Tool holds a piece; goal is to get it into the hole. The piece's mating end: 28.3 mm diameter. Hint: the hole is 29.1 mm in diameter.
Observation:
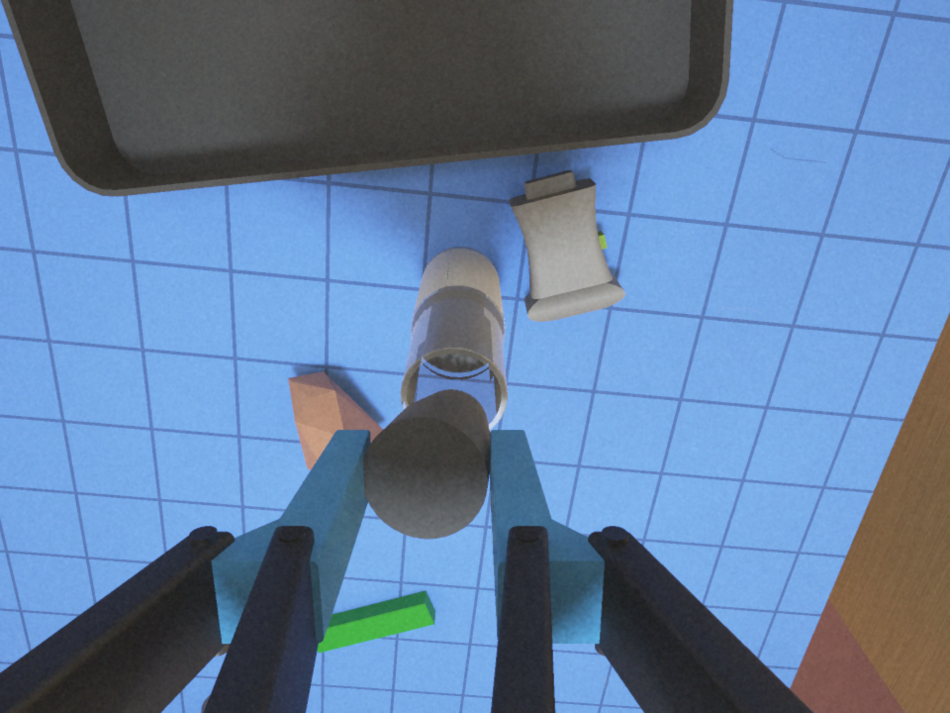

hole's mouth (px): (454, 397)
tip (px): (452, 424)
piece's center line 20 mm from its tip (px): (441, 446)
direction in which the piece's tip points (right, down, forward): [0.12, -0.19, 0.97]
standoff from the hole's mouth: 7.3 mm
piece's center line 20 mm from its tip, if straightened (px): (449, 461)
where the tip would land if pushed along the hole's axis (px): (452, 412)
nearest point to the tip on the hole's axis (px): (453, 408)
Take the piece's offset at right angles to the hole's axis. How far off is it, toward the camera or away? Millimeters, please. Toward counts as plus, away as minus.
-5.3 mm
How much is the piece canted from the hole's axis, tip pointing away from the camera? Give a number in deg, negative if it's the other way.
12.3
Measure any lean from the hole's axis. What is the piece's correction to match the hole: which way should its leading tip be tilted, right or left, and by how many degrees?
Left, 7.6 degrees
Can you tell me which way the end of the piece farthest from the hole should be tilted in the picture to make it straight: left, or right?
Right
